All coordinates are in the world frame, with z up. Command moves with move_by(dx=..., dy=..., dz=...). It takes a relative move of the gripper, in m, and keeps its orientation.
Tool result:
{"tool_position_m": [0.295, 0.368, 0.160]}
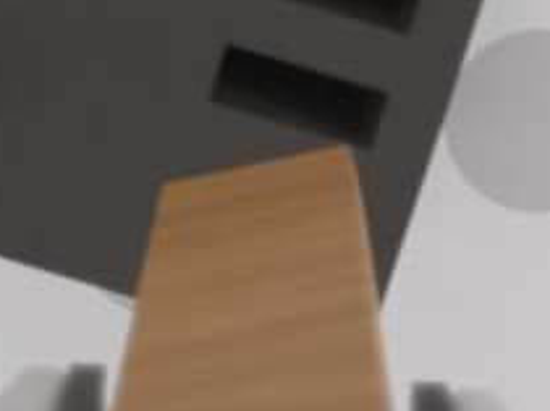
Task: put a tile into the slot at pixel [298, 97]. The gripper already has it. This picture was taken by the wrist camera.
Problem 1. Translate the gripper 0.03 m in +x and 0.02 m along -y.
move_by(dx=0.030, dy=-0.020, dz=0.000)
